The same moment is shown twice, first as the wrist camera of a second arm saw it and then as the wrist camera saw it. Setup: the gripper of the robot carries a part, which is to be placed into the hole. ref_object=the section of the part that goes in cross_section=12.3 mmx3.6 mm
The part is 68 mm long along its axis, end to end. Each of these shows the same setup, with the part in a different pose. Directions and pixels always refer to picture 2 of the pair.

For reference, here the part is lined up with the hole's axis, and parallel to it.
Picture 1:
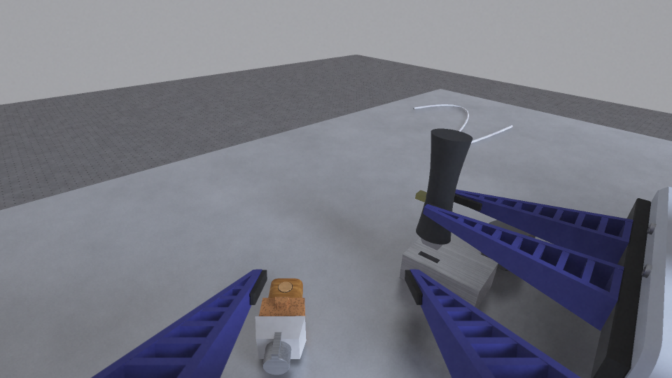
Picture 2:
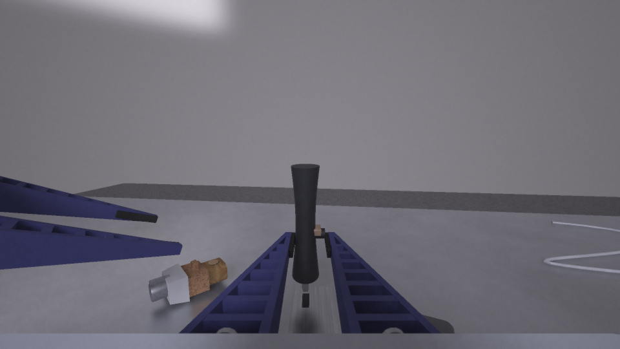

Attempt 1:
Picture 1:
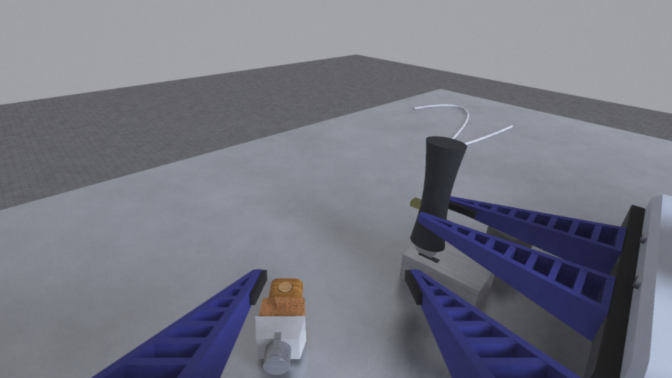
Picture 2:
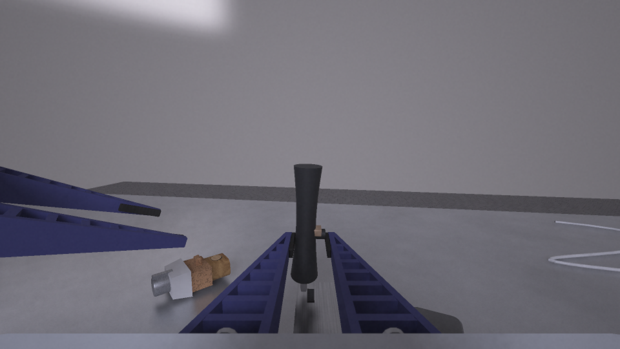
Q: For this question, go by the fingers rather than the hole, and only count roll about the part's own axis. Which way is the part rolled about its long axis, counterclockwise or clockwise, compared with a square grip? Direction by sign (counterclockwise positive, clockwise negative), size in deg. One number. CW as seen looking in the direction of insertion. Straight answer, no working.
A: 0

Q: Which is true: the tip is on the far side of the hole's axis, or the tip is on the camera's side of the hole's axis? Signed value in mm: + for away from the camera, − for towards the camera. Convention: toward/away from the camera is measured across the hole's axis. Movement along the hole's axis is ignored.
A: 1.1

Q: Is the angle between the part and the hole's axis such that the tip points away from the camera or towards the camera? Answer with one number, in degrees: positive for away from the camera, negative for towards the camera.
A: 0

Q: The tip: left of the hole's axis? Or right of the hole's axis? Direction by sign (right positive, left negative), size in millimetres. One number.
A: -3.9

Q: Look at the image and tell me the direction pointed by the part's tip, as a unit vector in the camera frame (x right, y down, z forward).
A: [-0.04, 0.99, 0.15]

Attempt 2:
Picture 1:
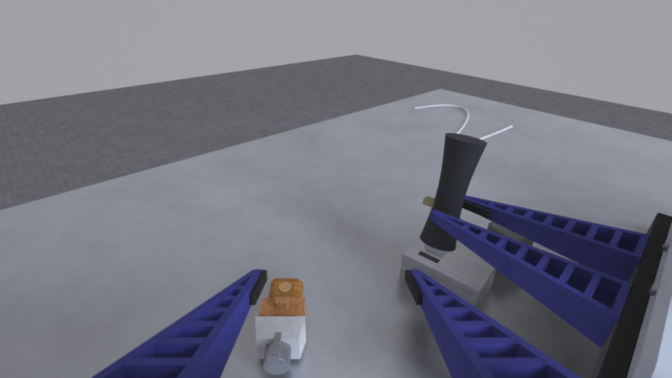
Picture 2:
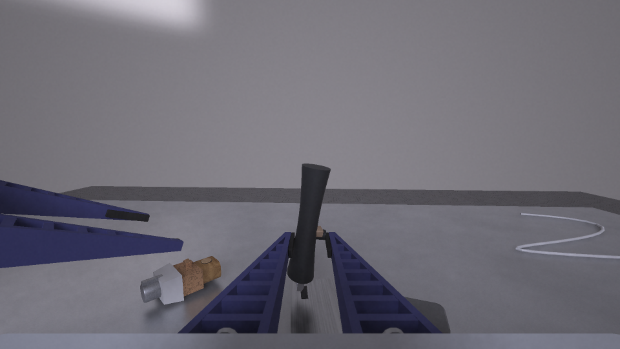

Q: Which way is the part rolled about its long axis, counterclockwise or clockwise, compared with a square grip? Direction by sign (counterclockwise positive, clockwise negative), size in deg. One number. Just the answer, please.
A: 9

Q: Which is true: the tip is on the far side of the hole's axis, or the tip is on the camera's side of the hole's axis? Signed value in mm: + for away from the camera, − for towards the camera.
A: -4.2

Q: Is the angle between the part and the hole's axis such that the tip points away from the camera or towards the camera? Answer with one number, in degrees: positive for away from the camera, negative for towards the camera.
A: 1

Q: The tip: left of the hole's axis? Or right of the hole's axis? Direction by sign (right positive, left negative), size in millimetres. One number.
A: -3.2

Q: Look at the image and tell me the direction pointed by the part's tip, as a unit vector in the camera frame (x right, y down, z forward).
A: [-0.14, 0.98, 0.15]
